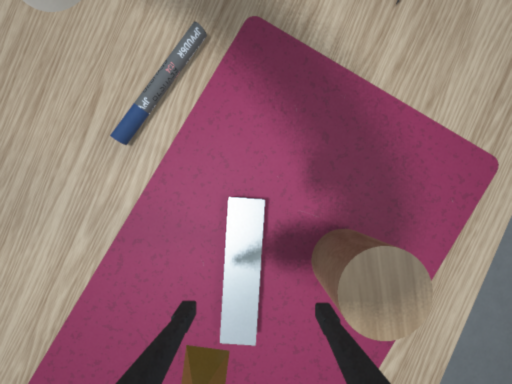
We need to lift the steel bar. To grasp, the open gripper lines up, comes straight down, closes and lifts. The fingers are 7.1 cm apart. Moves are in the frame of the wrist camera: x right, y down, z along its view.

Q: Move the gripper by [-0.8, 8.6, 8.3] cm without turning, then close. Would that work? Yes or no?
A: No

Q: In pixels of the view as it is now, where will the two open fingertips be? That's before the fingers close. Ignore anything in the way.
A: [212, 346] and [282, 347]

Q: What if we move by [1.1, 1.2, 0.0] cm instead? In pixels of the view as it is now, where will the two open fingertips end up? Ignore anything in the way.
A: [214, 327] and [332, 329]

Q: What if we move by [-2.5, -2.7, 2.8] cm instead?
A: [174, 250] and [270, 251]
